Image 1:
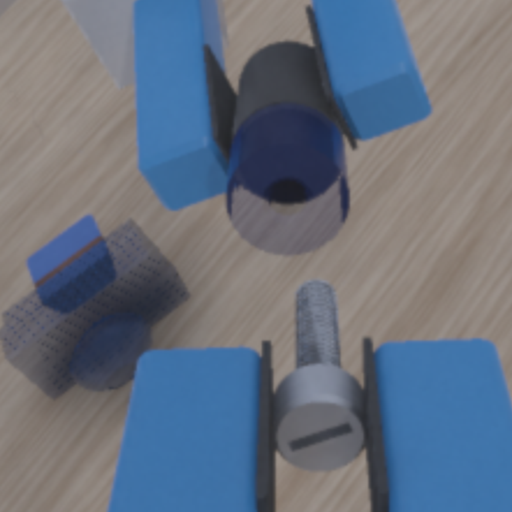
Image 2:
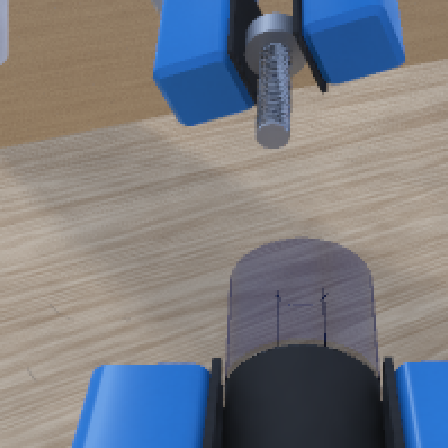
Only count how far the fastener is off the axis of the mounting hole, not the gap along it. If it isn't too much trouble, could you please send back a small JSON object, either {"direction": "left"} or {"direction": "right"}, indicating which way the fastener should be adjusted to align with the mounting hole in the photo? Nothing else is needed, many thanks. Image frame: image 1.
{"direction": "left"}
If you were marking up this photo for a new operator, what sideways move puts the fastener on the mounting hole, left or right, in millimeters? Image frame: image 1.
Left, 3.4 mm
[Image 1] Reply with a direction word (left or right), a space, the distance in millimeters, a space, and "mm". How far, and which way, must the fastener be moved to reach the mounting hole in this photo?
left 3.4 mm
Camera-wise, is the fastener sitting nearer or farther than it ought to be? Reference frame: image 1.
nearer
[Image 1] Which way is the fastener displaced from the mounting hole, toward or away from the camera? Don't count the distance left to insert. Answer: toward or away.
toward
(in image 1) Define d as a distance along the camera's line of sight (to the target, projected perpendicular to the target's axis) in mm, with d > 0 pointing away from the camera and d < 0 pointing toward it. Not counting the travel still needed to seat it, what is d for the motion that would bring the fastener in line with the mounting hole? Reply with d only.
1.3
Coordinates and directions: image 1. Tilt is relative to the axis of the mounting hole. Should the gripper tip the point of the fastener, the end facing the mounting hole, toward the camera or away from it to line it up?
Away from it
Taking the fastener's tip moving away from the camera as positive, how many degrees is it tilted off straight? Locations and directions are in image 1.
-2°
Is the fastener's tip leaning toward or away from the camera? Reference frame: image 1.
It's leaning toward the camera.
